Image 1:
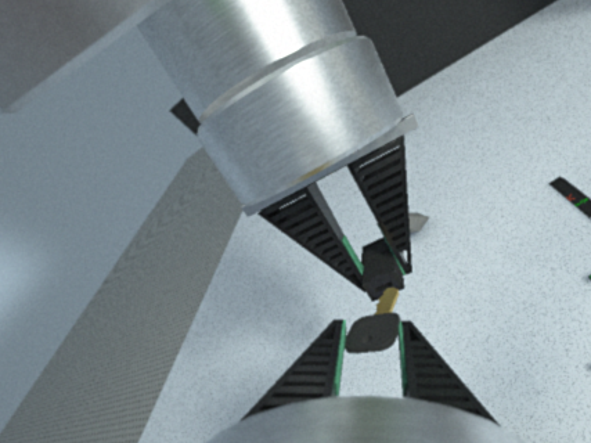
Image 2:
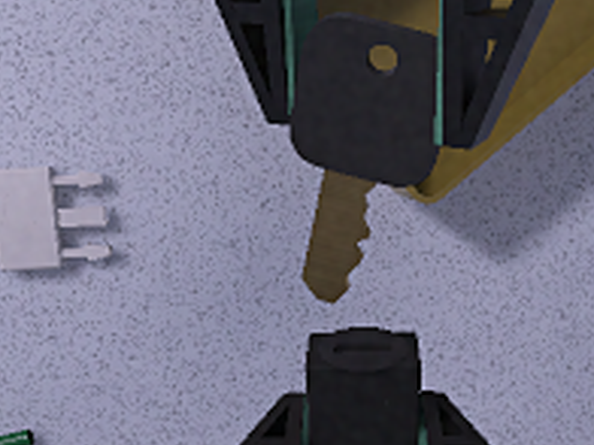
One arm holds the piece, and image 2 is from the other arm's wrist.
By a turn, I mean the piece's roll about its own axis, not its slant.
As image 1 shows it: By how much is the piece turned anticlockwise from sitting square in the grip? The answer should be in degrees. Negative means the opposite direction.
21
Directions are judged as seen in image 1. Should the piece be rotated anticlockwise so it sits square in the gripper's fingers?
No
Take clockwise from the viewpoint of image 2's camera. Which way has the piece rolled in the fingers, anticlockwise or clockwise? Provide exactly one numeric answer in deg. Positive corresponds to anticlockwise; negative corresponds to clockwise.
21
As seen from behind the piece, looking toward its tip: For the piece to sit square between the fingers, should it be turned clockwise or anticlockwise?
Clockwise
